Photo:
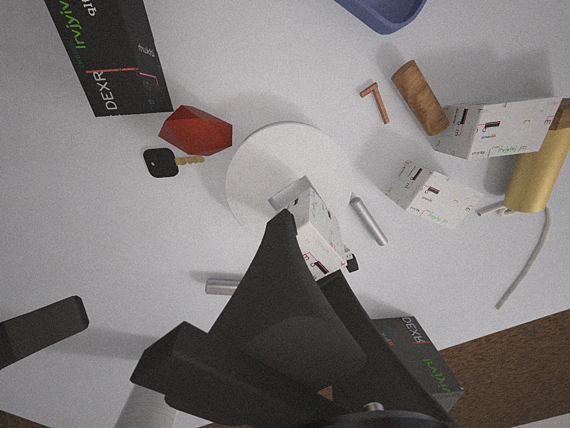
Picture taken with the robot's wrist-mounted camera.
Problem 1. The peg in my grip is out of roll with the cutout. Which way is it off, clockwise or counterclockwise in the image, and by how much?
Counterclockwise, by 6.4°.
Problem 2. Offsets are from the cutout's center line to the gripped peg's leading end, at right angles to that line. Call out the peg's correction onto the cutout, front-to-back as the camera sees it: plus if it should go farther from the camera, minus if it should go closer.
-6.2 mm
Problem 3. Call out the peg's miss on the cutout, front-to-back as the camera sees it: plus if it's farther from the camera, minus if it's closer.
+6.2 mm
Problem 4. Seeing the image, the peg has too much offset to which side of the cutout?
The right
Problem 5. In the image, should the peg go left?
Yes
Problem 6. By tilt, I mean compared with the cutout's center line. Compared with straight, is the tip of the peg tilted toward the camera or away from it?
The tip is tilted 3.5° away from the camera.
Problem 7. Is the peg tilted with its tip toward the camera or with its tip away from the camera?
It's tilted 3.5° with its tip away from the camera.
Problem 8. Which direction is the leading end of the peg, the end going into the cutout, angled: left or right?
right
